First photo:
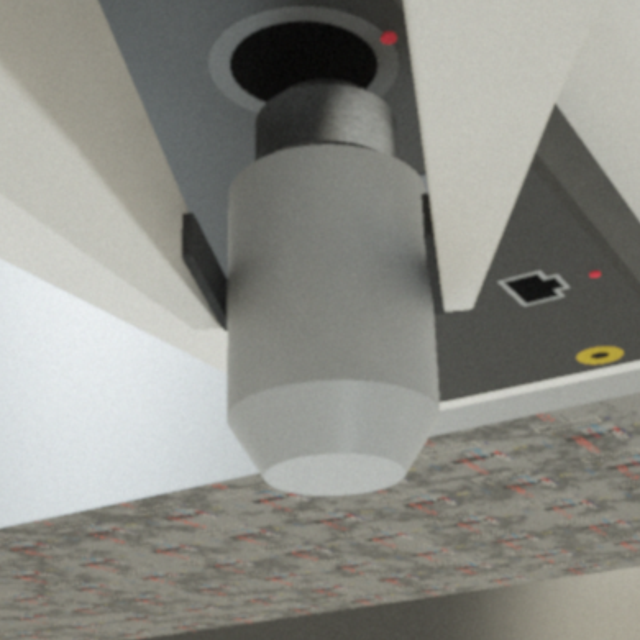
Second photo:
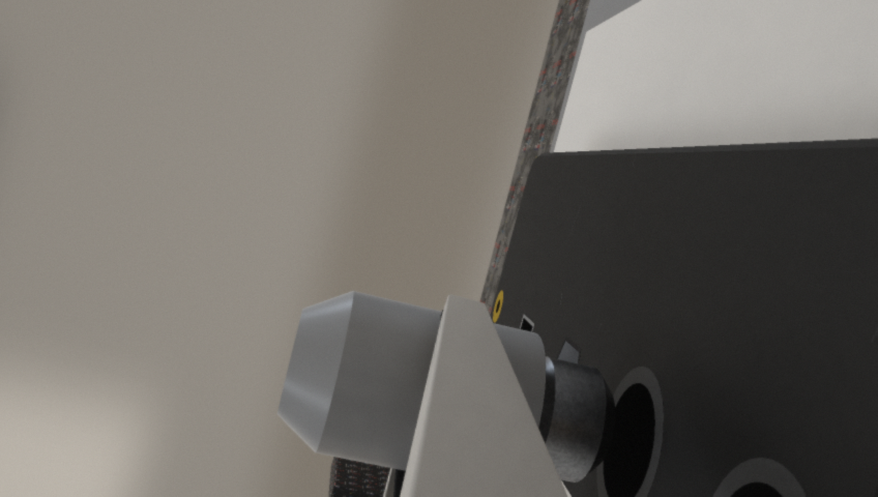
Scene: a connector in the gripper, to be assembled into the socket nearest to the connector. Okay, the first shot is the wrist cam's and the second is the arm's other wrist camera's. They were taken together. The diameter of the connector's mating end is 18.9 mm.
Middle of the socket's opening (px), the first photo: (304, 67)
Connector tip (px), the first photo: (325, 108)
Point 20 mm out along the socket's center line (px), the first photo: (307, 200)
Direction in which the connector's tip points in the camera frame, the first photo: [-0.05, -0.92, 0.39]
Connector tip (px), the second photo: (598, 427)
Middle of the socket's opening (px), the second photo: (627, 443)
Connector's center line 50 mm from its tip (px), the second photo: (299, 362)
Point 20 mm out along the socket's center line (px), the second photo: (507, 416)
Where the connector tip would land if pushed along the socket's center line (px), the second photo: (617, 431)
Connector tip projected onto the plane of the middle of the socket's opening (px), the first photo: (324, 88)
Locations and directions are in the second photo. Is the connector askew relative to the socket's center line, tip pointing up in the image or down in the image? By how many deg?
Up, 1°
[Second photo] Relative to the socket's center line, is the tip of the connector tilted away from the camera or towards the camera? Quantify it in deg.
Away, 1°
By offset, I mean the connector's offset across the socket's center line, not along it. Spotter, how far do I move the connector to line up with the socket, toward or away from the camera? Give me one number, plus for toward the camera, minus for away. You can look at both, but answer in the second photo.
+5.3 mm
